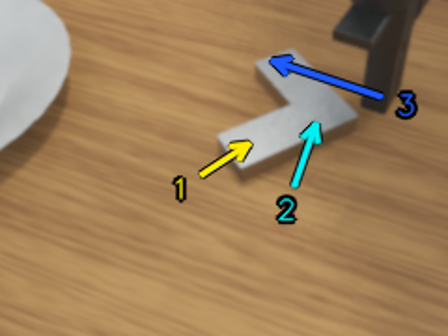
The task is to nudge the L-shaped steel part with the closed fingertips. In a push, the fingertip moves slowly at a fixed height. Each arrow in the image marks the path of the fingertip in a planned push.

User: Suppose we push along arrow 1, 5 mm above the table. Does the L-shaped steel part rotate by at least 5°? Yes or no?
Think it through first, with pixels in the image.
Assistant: The push goes from (202, 174) to (248, 144).
In the image, it goes mostly right.
The center of mass is at (289, 113).
The push's line passes through the center of mass.
Pushing right, through the center of mass, slides it with almost no turn.
Answer: No
